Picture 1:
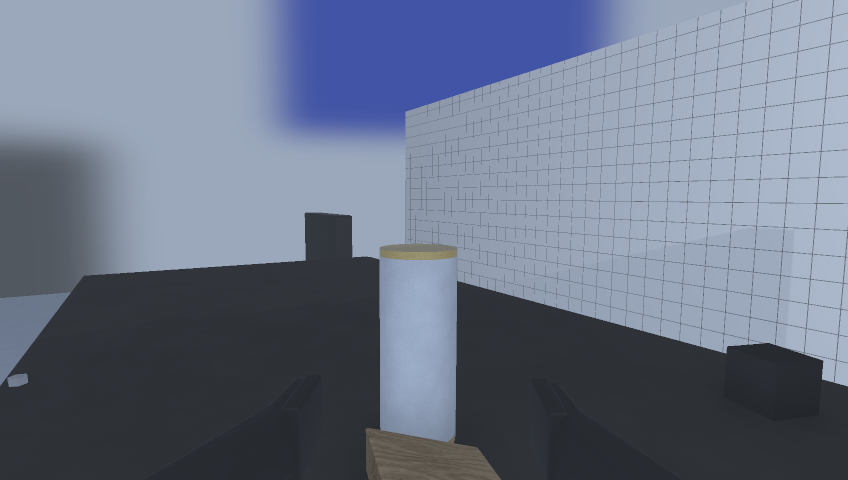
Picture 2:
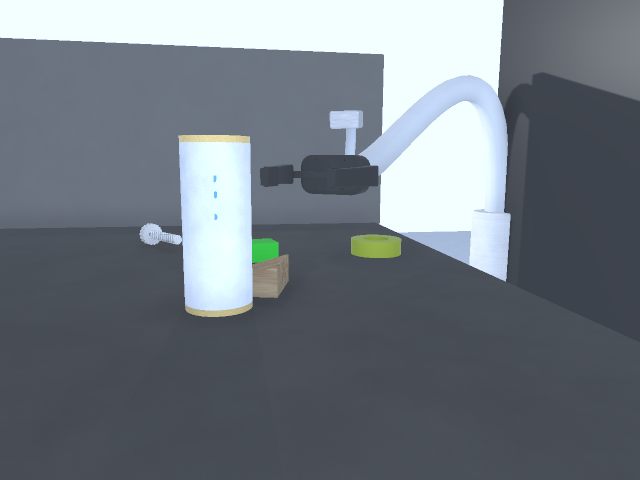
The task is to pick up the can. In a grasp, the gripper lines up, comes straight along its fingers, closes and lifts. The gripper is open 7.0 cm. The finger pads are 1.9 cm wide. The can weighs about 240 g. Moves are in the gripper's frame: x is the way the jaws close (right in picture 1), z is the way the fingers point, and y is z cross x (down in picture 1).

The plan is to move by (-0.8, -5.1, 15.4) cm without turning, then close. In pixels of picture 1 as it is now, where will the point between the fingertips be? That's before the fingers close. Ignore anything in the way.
(420, 226)

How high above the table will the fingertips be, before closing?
14.9 cm

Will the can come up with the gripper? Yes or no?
No
